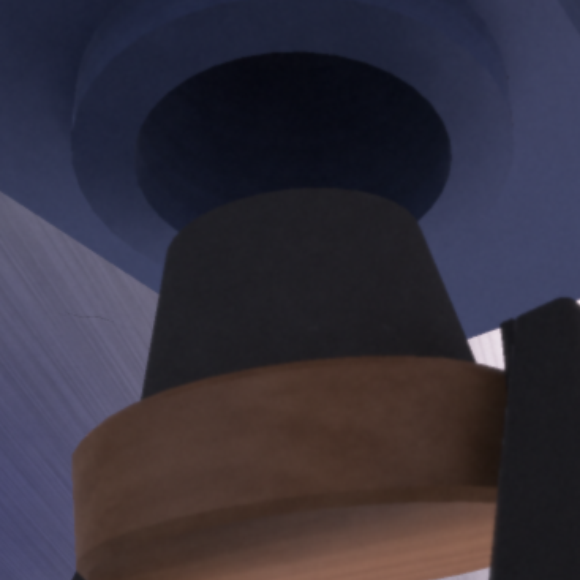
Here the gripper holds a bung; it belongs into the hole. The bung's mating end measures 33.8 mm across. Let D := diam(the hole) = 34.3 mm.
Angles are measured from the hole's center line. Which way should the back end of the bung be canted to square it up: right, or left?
It should be canted left.

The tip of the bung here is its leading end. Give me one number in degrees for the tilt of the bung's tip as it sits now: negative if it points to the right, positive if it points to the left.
+5°

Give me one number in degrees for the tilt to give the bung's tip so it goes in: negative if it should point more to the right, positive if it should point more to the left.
-5°

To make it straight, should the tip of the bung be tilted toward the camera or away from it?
The tip should be tilted 9° away from the camera.
